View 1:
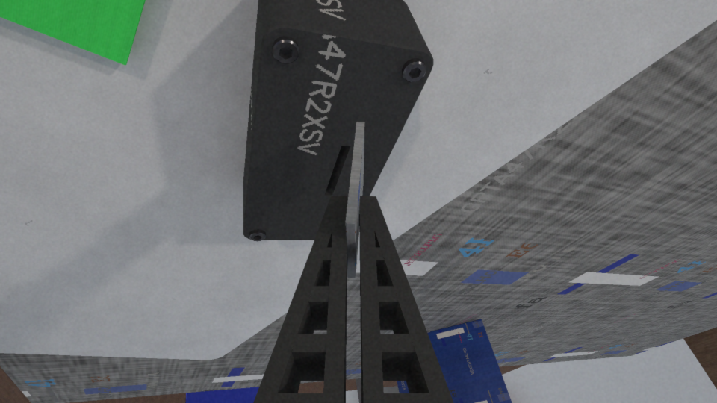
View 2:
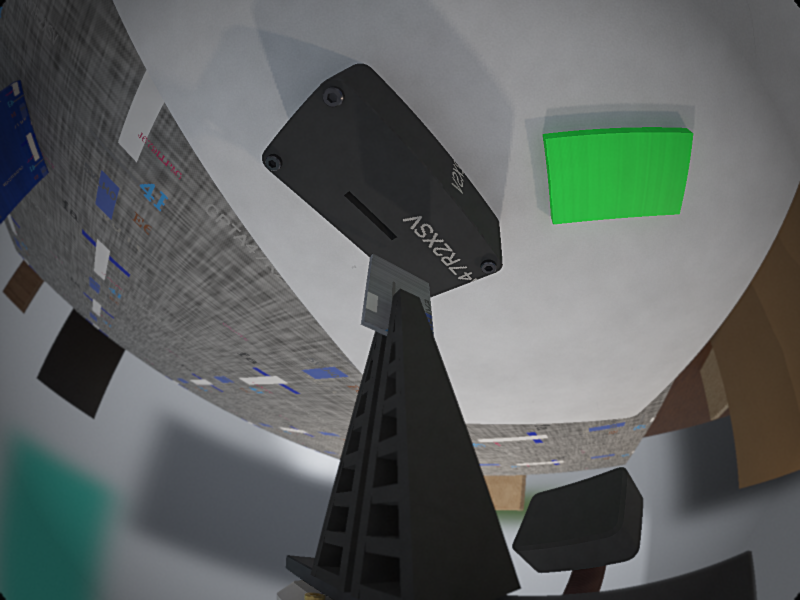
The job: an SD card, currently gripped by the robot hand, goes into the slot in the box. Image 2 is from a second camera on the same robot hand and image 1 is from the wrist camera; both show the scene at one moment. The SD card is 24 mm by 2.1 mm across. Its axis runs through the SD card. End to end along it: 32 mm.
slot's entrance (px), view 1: (336, 172)
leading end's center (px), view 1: (360, 155)
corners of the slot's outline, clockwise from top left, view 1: (341, 145), (350, 146), (332, 195), (324, 195)
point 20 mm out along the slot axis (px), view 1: (345, 222)
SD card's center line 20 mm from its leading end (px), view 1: (354, 211)
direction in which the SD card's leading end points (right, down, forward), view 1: [0.08, -0.78, 0.62]
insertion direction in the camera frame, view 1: [-0.16, -0.80, 0.58]
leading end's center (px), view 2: (400, 270)
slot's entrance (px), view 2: (371, 216)
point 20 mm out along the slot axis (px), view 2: (356, 255)
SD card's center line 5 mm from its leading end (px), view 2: (400, 279)
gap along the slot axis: 10 mm
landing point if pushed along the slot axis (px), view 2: (405, 250)
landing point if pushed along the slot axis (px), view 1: (354, 129)

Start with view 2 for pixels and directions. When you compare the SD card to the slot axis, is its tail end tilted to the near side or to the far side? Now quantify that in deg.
12° to the near side

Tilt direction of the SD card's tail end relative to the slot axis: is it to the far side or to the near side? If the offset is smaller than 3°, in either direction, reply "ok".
near side

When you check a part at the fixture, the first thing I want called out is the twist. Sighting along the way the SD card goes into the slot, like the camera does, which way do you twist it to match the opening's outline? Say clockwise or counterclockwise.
clockwise

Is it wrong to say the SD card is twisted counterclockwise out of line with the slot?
No

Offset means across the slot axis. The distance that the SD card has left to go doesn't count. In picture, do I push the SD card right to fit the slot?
No

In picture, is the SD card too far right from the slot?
Yes

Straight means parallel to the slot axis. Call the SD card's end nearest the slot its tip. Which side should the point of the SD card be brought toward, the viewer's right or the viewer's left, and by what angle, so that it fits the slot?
The viewer's right, 7°

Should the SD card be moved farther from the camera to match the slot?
No

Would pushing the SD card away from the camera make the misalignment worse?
Yes
